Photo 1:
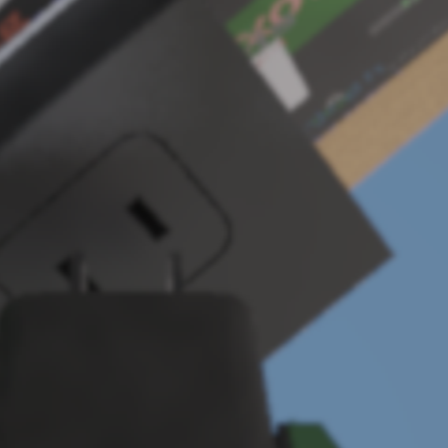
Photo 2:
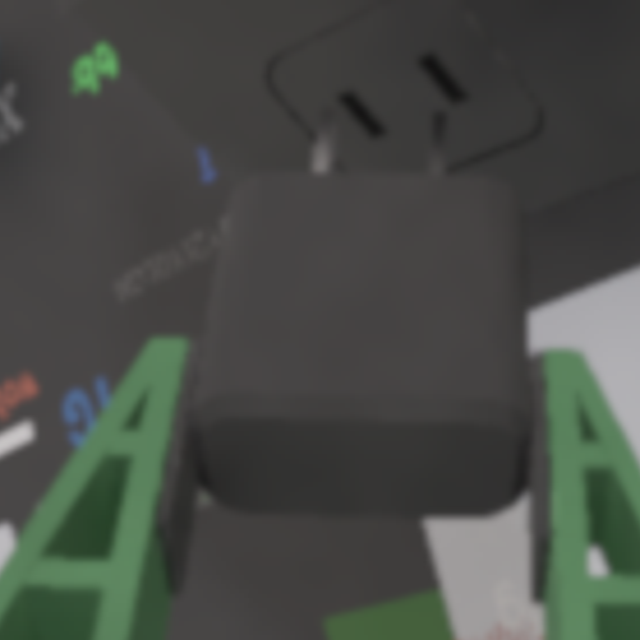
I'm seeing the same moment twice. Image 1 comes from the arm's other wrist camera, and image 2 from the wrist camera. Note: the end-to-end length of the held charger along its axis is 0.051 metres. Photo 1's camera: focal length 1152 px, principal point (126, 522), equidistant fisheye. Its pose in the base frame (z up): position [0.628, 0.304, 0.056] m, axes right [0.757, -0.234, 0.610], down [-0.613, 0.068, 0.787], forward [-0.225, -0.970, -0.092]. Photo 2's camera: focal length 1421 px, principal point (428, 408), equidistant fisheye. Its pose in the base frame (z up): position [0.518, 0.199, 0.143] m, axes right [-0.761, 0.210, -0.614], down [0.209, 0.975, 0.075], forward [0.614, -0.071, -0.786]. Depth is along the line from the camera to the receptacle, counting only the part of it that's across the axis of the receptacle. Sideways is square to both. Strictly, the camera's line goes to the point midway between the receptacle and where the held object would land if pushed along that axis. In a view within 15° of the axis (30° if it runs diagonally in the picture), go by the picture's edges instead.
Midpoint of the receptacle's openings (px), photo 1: (113, 249)
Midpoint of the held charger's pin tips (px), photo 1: (126, 270)
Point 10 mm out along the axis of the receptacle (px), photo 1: (131, 279)
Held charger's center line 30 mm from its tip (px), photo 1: (126, 405)
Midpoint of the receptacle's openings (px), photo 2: (401, 97)
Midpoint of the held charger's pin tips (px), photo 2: (383, 129)
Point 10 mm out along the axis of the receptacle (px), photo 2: (376, 150)
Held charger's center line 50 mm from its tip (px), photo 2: (360, 458)
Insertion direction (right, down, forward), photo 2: [0.27, -0.76, 0.59]
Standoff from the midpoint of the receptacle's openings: 6.5 mm
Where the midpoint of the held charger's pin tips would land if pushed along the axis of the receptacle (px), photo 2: (399, 95)
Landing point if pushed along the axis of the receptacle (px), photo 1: (114, 250)
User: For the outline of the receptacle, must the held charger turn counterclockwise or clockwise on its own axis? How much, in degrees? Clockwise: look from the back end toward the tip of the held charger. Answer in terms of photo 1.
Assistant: Counterclockwise, 38 degrees
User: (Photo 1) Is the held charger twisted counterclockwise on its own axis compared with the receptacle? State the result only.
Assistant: No
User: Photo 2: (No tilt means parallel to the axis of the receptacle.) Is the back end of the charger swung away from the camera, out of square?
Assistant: No
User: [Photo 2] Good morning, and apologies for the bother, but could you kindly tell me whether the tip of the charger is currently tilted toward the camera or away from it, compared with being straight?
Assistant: Away
